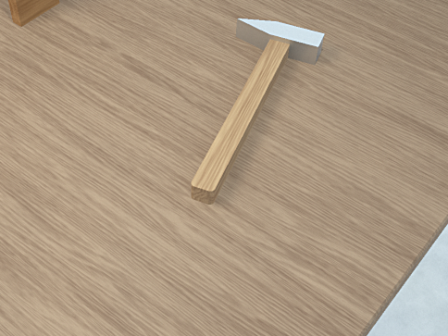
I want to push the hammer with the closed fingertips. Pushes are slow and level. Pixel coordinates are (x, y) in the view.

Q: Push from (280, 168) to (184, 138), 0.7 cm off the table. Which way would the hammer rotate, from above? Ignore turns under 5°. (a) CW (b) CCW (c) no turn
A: a
